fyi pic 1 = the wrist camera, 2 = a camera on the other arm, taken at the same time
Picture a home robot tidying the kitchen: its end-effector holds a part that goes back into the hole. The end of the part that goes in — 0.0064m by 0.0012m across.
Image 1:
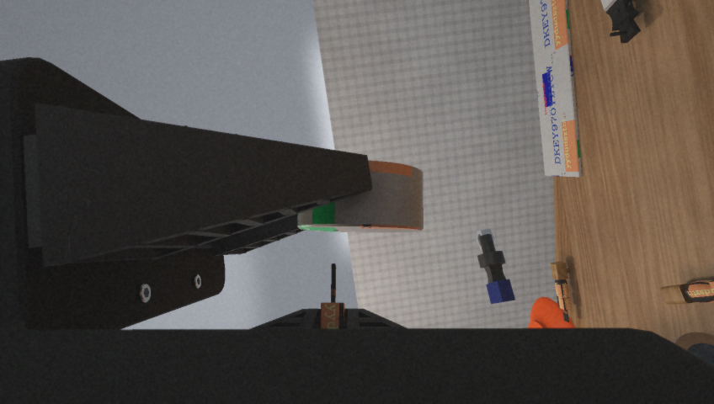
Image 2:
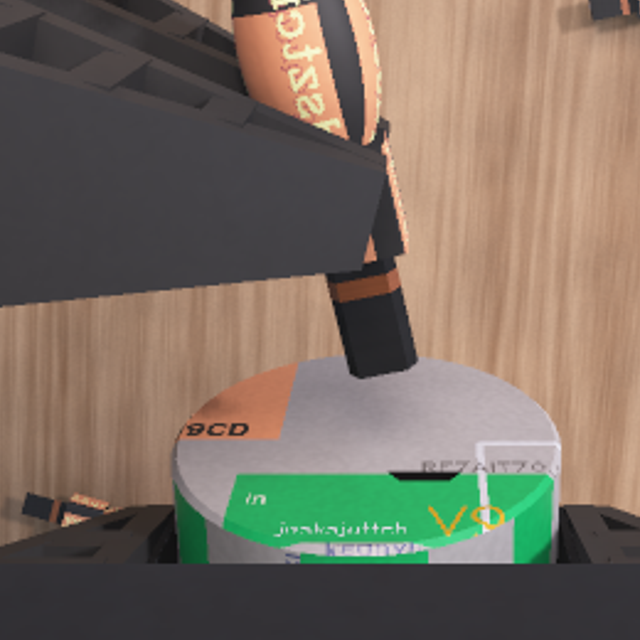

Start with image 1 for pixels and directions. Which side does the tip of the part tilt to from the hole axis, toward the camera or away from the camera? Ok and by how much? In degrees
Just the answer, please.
12° away
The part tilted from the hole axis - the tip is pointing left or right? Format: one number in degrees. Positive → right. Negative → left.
-1
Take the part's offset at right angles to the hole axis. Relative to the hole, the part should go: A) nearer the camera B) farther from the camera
B
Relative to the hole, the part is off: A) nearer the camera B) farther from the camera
A
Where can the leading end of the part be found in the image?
(333, 264)
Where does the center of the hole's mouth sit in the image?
(335, 230)
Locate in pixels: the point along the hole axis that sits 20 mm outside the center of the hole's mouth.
(334, 293)
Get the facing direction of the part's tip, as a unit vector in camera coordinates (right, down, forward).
[0.00, -0.95, 0.32]
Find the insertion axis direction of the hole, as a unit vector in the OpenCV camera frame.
[0.02, -0.99, 0.12]
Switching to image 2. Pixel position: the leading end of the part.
(384, 372)
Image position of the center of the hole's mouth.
(424, 476)
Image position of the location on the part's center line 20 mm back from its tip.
(334, 162)
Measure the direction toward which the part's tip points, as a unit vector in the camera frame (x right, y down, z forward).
[0.20, 0.93, 0.30]
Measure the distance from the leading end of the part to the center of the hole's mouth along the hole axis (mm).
11
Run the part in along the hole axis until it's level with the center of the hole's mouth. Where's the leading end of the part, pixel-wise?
(385, 477)
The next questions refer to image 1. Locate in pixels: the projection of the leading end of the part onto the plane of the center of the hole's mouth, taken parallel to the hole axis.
(334, 229)
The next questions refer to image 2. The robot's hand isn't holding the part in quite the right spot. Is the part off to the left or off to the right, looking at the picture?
It's off to the left.
